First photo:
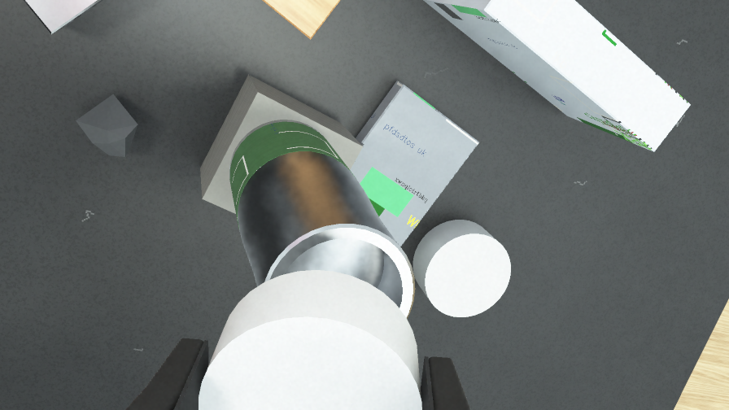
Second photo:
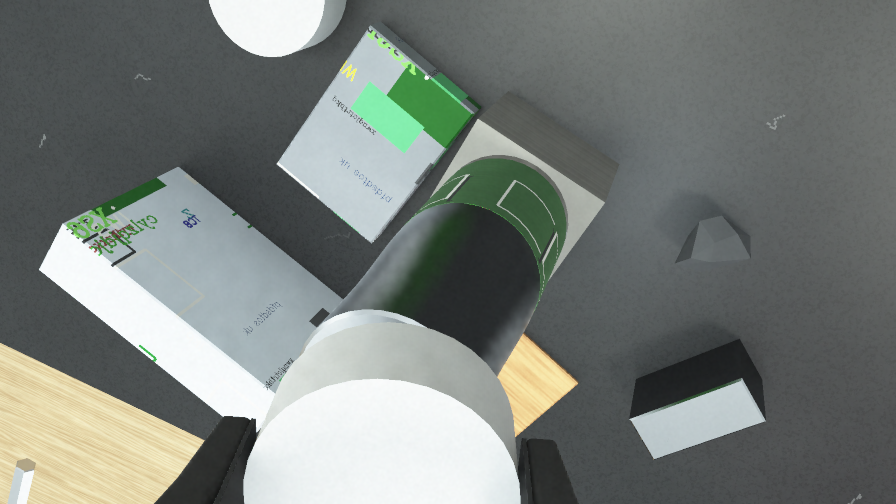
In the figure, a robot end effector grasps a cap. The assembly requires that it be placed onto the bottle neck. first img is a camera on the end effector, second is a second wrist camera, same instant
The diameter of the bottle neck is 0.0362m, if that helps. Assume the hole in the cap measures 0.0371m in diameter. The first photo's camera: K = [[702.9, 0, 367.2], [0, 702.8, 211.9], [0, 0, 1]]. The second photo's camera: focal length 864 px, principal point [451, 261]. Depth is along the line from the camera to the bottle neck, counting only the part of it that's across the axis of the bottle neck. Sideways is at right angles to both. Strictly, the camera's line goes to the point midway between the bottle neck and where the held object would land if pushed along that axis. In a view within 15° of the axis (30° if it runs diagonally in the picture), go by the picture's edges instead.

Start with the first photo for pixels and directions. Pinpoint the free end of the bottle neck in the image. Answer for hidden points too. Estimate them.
[340, 298]
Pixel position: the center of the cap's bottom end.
[318, 358]
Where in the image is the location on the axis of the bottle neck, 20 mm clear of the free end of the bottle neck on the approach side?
[360, 341]
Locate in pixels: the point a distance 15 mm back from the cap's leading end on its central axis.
[312, 402]
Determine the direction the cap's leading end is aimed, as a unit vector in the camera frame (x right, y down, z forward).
[0.02, -0.36, 0.93]
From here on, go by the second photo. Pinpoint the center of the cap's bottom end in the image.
[392, 432]
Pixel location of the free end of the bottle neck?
[382, 397]
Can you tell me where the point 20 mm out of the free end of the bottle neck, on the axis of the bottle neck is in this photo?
[341, 457]
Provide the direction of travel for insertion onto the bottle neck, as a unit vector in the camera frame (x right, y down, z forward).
[0.27, -0.37, 0.89]
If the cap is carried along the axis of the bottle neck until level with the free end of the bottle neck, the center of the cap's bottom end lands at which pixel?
[422, 382]
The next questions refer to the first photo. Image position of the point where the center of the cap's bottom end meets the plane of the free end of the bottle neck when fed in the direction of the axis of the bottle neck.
[306, 320]
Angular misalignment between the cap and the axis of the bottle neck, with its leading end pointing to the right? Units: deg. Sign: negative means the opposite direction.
14
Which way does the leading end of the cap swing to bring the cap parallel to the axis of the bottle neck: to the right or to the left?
left
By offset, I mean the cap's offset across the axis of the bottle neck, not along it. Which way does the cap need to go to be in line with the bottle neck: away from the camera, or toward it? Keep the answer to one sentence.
It needs to go toward the camera.
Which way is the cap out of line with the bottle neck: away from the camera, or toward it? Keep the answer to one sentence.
It is out of line away from the camera.
